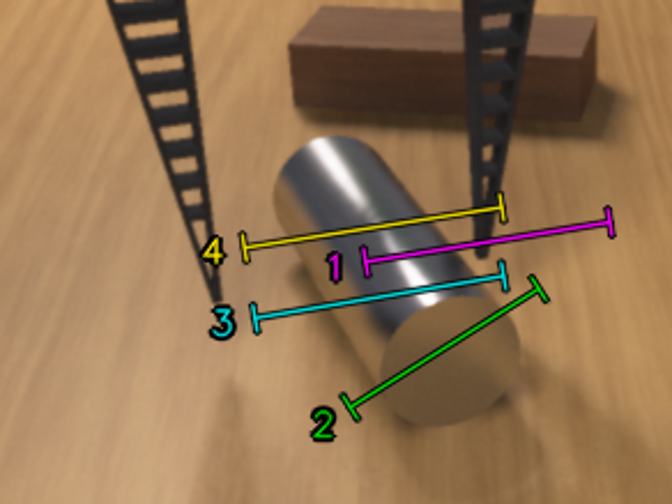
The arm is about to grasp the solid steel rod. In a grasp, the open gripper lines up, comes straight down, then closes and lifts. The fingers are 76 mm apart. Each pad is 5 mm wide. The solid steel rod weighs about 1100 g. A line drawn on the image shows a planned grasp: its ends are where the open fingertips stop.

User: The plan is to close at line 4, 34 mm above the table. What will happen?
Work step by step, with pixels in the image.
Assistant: Open fingertips: (244, 247) and (501, 207)
Way in: clear.
The fingers overlap it by 5 mm from their tips.
They meet a corner or a slope.
That's too steep for friction to hold.
Answer: It slips out of the fingers as they lift.
